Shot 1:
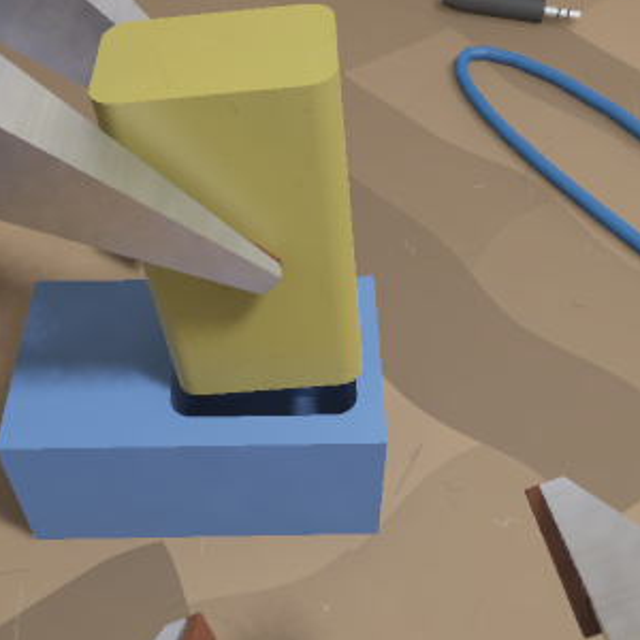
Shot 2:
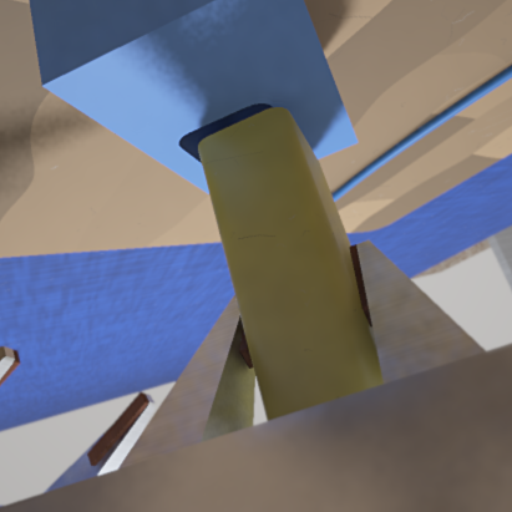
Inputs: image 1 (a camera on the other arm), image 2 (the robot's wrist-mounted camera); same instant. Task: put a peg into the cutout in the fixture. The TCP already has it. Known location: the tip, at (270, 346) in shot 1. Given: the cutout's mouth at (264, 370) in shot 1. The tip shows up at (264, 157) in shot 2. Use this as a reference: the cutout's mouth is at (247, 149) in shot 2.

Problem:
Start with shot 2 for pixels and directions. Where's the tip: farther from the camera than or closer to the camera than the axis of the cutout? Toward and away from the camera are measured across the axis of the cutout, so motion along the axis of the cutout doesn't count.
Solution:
farther

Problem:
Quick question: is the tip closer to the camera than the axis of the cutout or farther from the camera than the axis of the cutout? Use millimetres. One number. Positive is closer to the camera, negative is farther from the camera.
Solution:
-1

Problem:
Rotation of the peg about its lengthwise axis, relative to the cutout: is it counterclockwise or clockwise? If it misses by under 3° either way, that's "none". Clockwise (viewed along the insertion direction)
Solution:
none

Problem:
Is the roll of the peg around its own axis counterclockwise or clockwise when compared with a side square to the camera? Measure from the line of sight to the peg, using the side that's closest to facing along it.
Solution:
counterclockwise

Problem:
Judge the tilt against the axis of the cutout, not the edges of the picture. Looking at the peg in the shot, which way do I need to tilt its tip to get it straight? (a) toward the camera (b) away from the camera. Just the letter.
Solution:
a

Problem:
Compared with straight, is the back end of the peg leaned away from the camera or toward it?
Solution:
Toward the camera

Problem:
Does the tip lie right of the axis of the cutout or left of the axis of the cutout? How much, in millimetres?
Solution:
right, 4 mm

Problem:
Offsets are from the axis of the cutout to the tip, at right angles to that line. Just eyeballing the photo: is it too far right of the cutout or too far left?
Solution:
It's too far right.
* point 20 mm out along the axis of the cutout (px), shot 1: (259, 304)
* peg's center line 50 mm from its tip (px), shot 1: (234, 152)
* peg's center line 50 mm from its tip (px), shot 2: (320, 330)
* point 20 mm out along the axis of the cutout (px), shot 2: (267, 213)
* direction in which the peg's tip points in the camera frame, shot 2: [-0.28, -0.86, 0.43]
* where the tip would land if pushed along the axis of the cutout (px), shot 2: (260, 146)
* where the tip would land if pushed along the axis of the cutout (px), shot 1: (271, 357)
